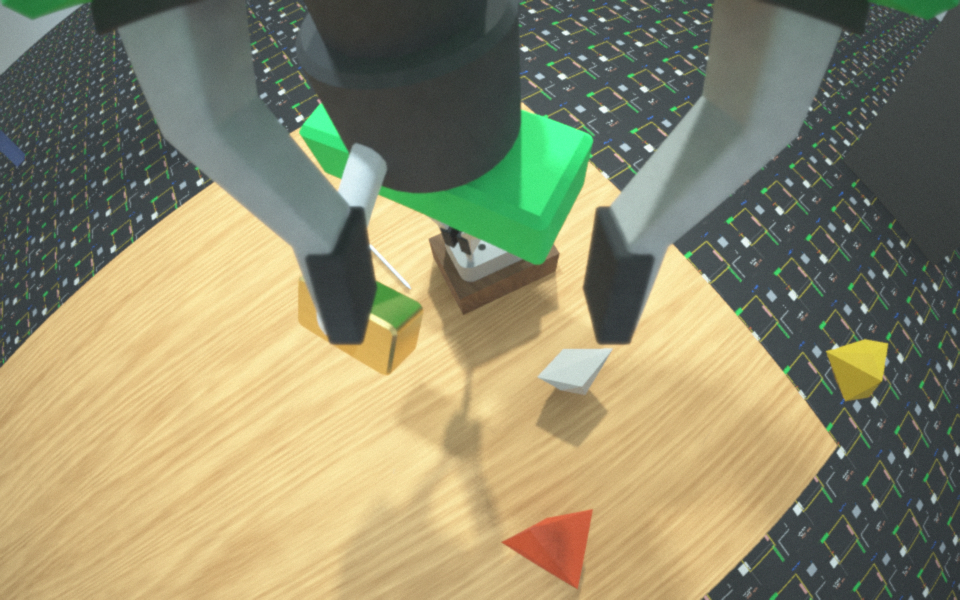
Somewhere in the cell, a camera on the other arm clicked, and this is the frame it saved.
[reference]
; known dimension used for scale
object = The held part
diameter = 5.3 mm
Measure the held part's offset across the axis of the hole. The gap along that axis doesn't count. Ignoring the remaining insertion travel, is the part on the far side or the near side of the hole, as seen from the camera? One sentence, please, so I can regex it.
It is on the near side.
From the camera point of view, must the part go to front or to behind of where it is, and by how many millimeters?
To behind, 9.4 mm
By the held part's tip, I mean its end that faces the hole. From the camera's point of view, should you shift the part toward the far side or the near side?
The far side
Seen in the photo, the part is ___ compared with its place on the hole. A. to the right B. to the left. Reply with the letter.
B
